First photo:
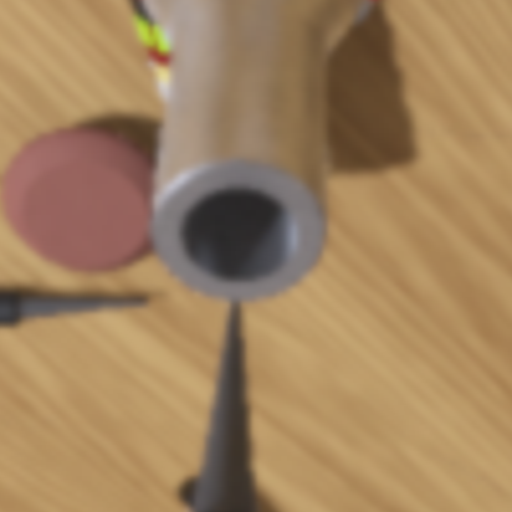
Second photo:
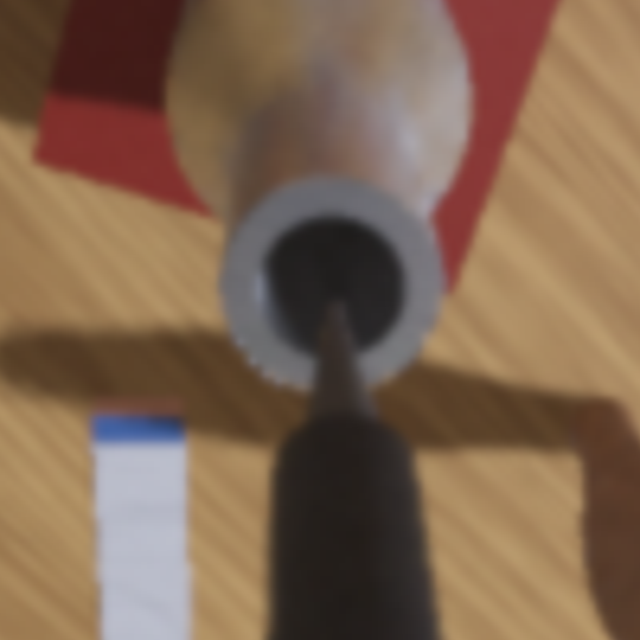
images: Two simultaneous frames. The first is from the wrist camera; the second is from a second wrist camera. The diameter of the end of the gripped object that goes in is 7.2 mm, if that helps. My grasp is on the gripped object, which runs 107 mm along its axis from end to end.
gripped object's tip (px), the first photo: (235, 305)
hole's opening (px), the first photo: (238, 236)
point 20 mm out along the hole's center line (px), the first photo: (232, 349)
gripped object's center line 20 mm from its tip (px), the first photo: (229, 428)
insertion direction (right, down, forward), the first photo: [0.05, -0.77, 0.64]
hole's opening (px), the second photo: (331, 289)
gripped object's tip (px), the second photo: (334, 309)
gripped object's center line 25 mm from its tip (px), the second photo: (340, 419)
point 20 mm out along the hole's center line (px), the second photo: (337, 366)
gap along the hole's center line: 10.6 mm
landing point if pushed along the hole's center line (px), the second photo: (331, 271)
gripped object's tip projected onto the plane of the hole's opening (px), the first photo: (238, 247)
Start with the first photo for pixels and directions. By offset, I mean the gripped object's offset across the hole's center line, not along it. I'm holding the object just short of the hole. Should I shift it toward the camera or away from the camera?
I should shift it toward the camera.
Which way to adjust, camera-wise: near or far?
Near.
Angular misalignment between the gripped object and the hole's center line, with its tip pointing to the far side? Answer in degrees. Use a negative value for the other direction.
0
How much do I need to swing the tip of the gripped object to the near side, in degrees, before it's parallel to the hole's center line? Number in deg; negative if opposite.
0
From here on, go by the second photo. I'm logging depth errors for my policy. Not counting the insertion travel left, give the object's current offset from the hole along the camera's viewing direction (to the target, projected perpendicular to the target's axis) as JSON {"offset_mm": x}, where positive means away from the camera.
{"offset_mm": -1.6}
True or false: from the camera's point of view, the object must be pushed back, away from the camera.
True
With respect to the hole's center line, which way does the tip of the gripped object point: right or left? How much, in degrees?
0°
